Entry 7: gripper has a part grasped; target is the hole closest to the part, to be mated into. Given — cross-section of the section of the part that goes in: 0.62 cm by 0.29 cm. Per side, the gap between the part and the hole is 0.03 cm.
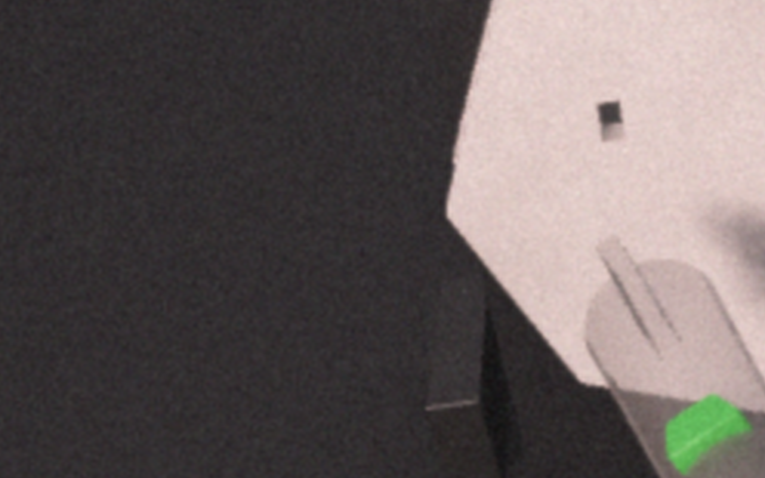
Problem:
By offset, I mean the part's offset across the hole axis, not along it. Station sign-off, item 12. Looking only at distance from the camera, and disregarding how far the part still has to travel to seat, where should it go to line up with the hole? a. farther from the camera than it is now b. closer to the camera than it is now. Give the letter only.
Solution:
a

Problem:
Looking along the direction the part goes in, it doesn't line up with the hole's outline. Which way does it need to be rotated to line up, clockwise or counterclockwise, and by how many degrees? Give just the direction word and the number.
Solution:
clockwise 22.7

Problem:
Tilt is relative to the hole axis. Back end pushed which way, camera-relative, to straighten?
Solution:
Away from the camera.

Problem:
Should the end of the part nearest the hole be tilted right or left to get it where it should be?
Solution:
right

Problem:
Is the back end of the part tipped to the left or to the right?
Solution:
right
